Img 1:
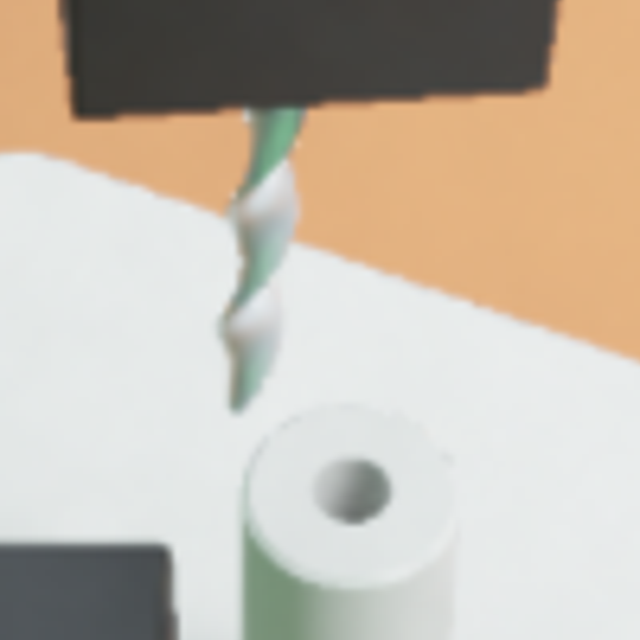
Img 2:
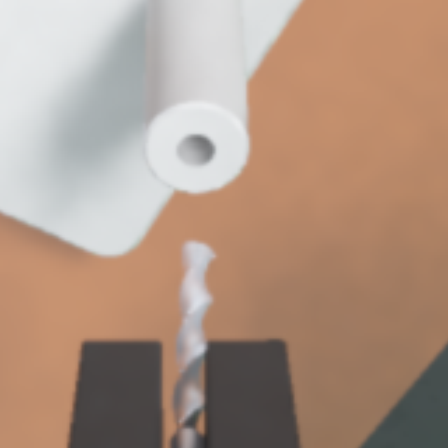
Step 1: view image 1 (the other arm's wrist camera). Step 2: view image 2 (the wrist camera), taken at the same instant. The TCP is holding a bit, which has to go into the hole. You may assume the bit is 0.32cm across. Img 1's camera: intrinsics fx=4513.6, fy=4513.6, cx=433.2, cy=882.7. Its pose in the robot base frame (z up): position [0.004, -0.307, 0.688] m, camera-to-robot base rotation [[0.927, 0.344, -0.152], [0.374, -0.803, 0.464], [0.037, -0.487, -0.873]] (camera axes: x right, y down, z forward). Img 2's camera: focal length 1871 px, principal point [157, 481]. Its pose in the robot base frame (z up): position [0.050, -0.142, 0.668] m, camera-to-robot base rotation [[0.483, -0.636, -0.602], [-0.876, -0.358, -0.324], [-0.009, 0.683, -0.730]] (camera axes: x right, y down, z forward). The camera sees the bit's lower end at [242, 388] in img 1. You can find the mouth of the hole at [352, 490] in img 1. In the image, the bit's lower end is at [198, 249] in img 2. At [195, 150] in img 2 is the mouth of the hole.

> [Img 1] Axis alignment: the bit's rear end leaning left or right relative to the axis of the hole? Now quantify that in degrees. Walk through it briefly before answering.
Leading end at [242, 388]
10 mm back along its center line: [256, 248]
If it were straight, that would be at [242, 255]
The difference has a component of 13.7 px right
At about 22.91 px/mm, that's 13.7 / 22.91 = 0.6 mm
Its rear end leans asin(0.6 / 10) = 3° that way, so its leading end points left
So: 3° right
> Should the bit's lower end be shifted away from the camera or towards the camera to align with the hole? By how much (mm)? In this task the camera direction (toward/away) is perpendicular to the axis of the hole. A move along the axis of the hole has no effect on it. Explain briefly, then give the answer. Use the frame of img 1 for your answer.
Img 1: leading end at [242, 388], hole at [352, 490]
Img 2: leading end at [198, 249], hole at [195, 150]
Let g be the gap along the axis, d the offset away from img 1's camera, and s the offset to the right in img 1
s ≈ -5.2 mm
In img 1 it looks 4.4 mm out along the axis: 0.56 g + 0.83 d + 0.02 s = 4.4
In img 2 it looks 0.1 mm across the axis (right is positive): -0.99 d + 0.14 s = 0.1
Solving: g = 9.3 mm, d = -0.8 mm
So: 0.8 mm away
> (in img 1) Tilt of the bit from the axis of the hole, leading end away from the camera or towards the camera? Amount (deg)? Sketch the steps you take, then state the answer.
Leading end at [242, 388]
10 mm back along its center line: [256, 248]
If it were straight, that would be at [242, 255]
The difference has a component of 7.9 px away from the camera
At about 18.44 px/mm, that's 7.9 / 18.44 = 0.4 mm
Its rear end leans asin(0.4 / 10) = 2° that way, so its leading end points towards the camera
So: 2° towards
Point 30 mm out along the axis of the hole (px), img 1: [367, 85]
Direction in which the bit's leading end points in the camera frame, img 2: [0.04, -0.63, 0.77]
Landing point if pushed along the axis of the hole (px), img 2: [197, 194]
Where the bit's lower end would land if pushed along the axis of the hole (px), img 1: [242, 503]
